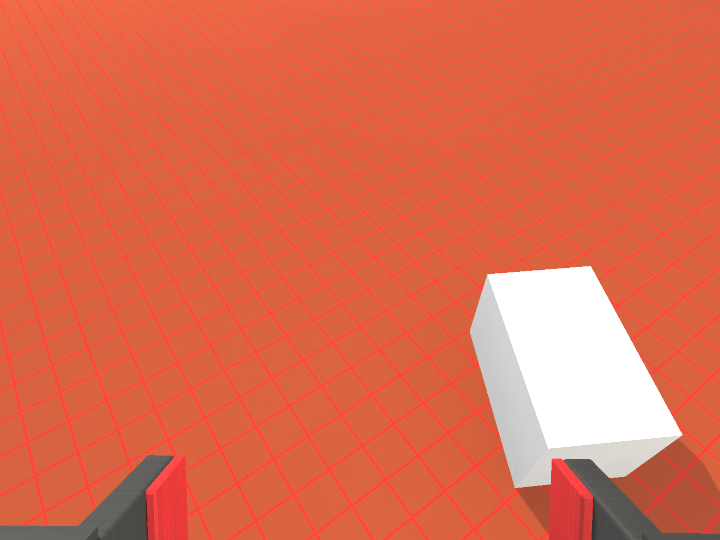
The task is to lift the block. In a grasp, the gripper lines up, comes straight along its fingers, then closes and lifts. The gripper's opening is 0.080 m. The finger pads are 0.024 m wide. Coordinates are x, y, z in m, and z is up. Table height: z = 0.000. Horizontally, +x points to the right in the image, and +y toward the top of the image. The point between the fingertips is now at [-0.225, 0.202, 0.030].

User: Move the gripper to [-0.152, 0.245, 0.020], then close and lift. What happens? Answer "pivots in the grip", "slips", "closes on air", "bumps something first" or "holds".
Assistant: holds
